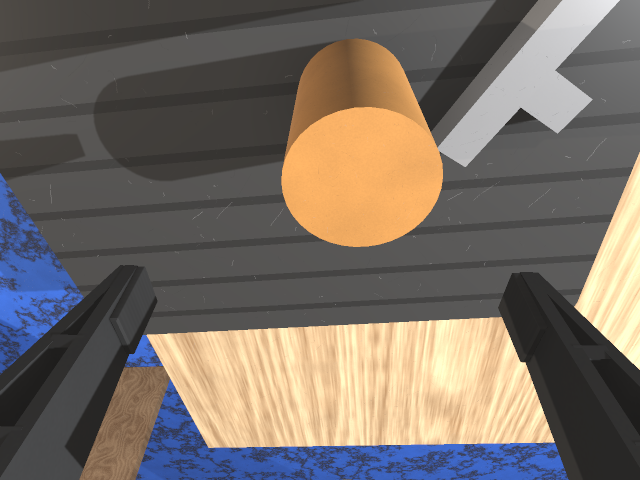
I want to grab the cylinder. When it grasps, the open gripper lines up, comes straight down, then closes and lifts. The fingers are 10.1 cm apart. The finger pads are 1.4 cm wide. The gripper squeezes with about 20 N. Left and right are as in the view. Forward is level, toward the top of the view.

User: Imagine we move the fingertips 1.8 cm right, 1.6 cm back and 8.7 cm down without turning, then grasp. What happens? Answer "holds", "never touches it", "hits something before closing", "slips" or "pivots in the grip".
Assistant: holds

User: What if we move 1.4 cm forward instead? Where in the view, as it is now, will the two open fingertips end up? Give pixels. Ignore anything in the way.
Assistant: (138, 245) and (519, 251)

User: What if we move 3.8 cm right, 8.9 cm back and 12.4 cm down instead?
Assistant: (308, 246) and (463, 249)

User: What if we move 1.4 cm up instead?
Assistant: (134, 320) and (521, 328)

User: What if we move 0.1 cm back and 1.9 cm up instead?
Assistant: (128, 338) and (526, 347)

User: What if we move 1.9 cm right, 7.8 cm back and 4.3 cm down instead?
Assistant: (262, 334) and (470, 339)

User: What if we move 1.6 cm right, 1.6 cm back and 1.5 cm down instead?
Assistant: (224, 288) and (523, 294)

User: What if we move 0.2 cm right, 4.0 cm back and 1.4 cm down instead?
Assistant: (197, 332) and (467, 337)
